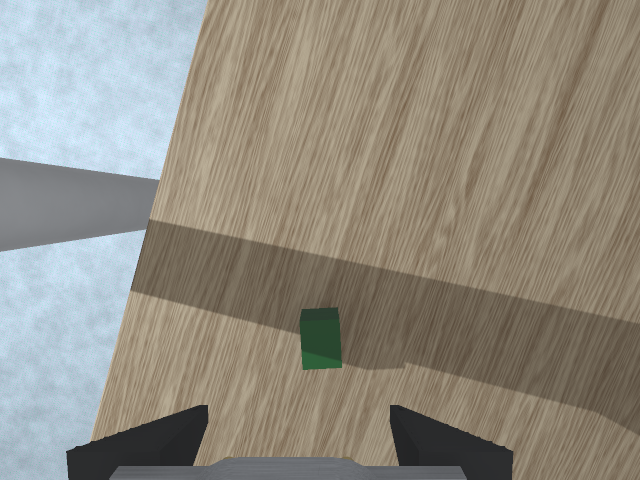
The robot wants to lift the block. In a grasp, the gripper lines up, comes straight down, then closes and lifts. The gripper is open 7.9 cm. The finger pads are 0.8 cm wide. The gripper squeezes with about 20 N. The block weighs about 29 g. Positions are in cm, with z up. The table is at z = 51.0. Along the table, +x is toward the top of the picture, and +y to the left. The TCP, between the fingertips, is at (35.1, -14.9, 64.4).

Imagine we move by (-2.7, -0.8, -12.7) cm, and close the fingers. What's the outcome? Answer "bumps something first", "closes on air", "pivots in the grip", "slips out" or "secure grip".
secure grip
